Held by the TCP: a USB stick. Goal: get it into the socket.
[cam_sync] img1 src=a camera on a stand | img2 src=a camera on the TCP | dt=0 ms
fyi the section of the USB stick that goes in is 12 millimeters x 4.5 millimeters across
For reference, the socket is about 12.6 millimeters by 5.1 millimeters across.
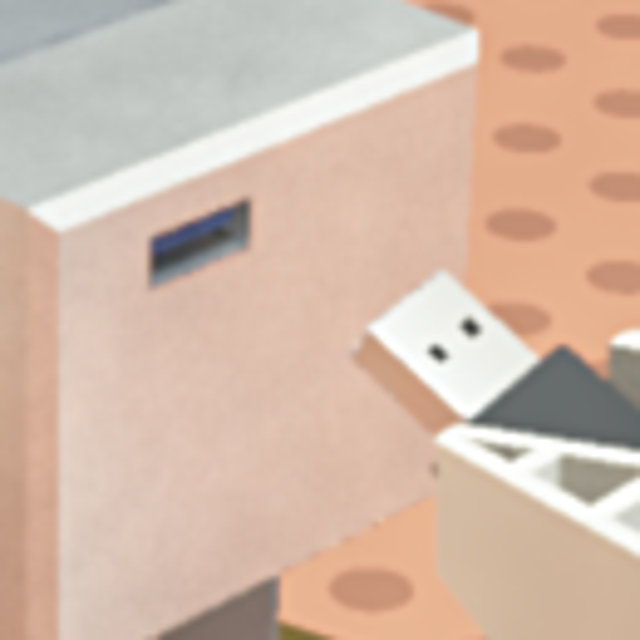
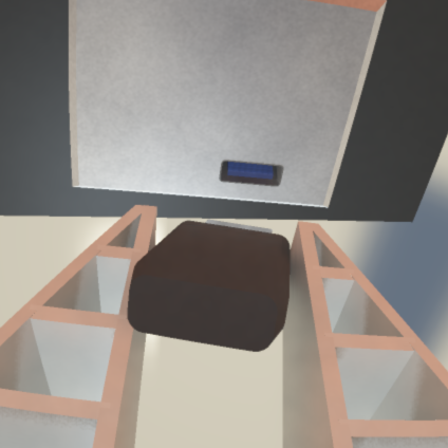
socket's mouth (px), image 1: (200, 242)
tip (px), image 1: (395, 312)
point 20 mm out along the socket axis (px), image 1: (364, 318)
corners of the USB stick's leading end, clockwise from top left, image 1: (368, 325), (443, 268), (420, 299), (346, 357)
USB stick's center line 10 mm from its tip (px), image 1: (479, 389)
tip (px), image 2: (238, 235)
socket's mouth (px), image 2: (251, 173)
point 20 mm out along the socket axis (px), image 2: (256, 237)
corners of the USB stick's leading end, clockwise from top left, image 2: (207, 218), (272, 228), (269, 253), (204, 242)
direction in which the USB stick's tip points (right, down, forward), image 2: [0.04, -0.18, 0.98]
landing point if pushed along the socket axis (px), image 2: (235, 170)
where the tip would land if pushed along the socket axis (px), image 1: (228, 235)
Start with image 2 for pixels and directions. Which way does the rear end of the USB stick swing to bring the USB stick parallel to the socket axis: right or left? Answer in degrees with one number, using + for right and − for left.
5
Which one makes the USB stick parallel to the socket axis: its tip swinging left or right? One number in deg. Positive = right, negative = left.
-5
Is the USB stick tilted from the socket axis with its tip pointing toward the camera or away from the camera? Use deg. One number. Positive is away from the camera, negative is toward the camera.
32
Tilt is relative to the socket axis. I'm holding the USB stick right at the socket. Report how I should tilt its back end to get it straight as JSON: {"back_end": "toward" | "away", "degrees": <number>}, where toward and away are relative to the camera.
{"back_end": "away", "degrees": 32}
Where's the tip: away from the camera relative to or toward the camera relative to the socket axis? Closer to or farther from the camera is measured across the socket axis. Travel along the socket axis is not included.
toward
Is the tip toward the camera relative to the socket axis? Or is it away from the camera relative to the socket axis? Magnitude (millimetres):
toward, 1.1 mm
